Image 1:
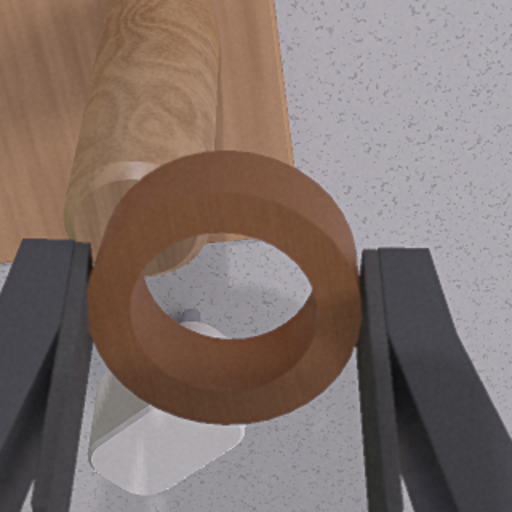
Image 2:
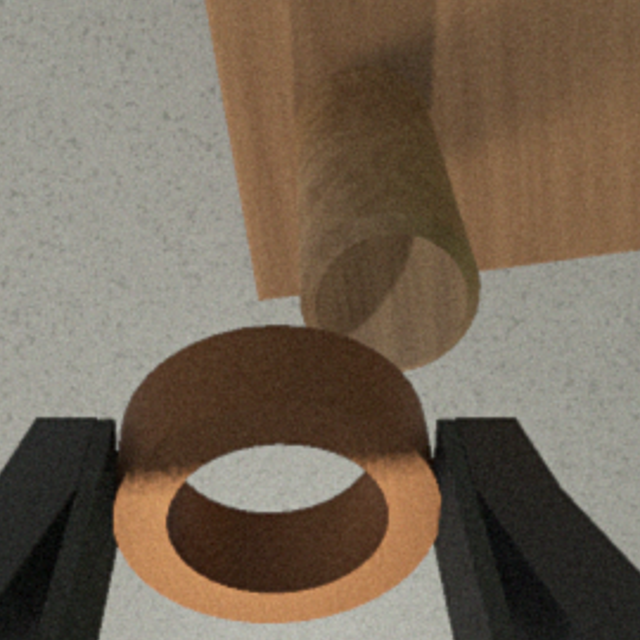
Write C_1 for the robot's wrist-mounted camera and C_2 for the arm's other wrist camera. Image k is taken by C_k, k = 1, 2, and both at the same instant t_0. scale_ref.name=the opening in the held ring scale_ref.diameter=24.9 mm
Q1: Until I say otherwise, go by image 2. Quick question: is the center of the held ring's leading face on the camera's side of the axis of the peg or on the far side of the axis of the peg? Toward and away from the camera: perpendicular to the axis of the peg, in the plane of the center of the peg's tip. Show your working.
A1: Image 2: leading end at [273, 442], peg at [391, 303]
Image 1: leading end at [229, 266], peg at [136, 229]
Let g be the gap along the axis, d the offset away from image 2's camera, and s the offset to the right in image 2
s ≈ -15.8 mm
In image 2 it looks 13.9 mm out along the axis: 0.48 g + 0.87 d + 0.1 s = 13.9
In image 1 it looks 3.5 mm out along the axis: 0.63 g - 0.76 d + 0.17 s = 3.5
Solving: g = 18.8 mm, d = 7.4 mm
Answer: Far side
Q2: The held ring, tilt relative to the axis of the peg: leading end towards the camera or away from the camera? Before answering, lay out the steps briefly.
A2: If it were straight, the held ring would be seen about 35° from end-on
It's seen about 45° from end-on
Its tail end leans 45 - 35 = 10° away from the camera, so its leading end points towards the camera
Answer: Towards
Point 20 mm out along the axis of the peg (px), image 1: [124, 314]
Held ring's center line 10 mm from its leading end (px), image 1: [225, 303]
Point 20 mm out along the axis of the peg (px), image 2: [404, 385]
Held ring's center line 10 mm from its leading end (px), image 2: [276, 504]
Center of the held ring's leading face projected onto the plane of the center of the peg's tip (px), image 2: [274, 361]
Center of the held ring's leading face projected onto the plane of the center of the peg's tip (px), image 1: [231, 187]
